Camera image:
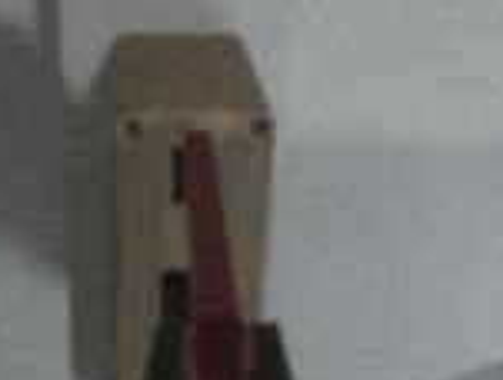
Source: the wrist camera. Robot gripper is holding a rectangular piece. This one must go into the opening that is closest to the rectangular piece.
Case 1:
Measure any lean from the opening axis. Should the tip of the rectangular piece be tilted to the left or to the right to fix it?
The tip should be tilted to the left.
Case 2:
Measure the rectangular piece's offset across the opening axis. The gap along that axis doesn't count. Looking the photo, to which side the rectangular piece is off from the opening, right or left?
Right
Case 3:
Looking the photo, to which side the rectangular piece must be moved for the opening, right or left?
Left
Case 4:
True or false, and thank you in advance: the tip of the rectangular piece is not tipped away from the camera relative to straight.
False
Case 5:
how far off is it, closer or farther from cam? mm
closer, 15 mm
